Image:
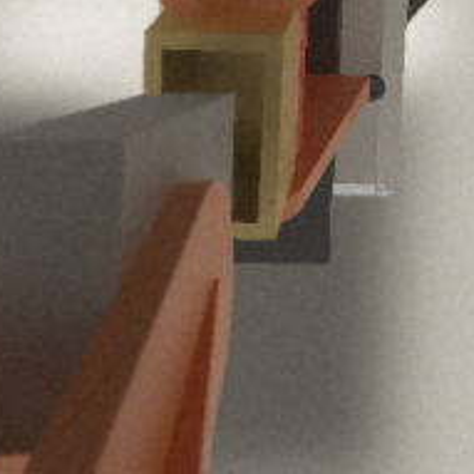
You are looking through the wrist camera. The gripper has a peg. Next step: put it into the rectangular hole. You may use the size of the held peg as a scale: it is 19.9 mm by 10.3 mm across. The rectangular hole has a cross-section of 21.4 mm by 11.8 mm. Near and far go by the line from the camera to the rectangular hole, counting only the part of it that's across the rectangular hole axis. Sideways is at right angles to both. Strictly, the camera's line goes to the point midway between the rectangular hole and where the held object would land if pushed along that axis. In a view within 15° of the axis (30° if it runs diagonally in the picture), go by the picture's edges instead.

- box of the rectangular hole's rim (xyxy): [157, 48, 264, 222]
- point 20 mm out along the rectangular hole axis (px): [169, 219]
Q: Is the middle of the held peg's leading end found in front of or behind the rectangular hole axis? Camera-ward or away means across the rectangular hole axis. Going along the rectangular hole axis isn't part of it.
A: behind
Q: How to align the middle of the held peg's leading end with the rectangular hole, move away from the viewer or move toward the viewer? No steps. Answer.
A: toward
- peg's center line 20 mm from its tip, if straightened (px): [133, 284]
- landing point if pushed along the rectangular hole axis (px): [200, 154]
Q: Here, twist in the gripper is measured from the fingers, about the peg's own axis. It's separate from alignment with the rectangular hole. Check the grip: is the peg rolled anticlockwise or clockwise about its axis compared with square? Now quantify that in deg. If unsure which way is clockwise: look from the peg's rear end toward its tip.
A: 0°
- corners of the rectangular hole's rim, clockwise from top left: [161, 48], [264, 52], [258, 222], [157, 221]
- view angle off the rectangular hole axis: 25°
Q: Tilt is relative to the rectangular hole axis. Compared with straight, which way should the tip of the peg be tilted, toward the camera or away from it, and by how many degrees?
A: Toward the camera, 15°
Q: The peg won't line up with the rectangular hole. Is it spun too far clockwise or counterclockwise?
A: It's spun 3° too far counterclockwise.
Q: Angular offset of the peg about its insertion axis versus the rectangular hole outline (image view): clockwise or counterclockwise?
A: counterclockwise
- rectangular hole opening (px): [211, 137]
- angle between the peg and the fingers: 27°
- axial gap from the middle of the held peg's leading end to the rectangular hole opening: 8.1 mm
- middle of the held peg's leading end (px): [184, 184]
